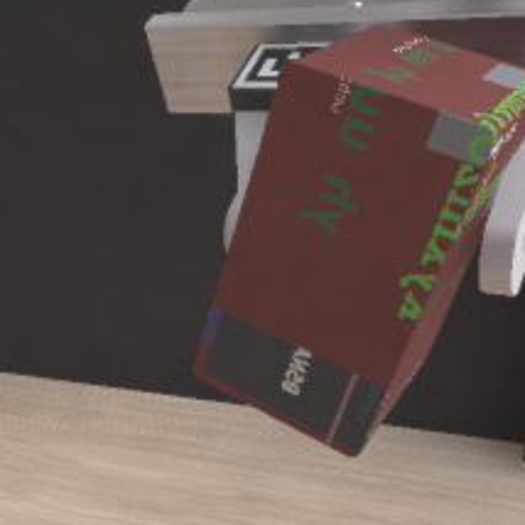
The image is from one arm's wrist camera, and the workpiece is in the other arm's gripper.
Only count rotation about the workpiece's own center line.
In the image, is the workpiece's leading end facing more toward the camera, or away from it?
toward
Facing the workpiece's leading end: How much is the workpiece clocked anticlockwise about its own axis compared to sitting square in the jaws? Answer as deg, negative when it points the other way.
-18
